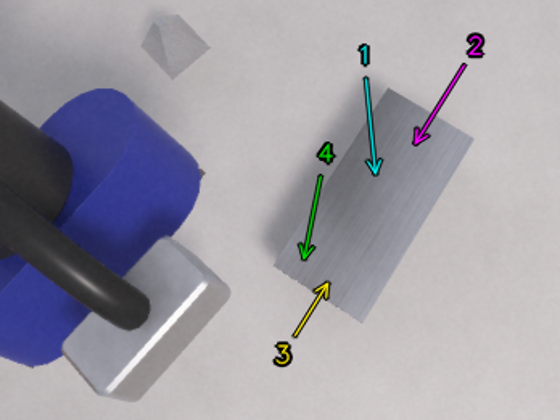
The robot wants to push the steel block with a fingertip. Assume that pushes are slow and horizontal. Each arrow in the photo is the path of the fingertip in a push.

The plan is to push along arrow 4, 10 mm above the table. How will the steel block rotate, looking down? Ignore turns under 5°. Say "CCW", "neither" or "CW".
CCW
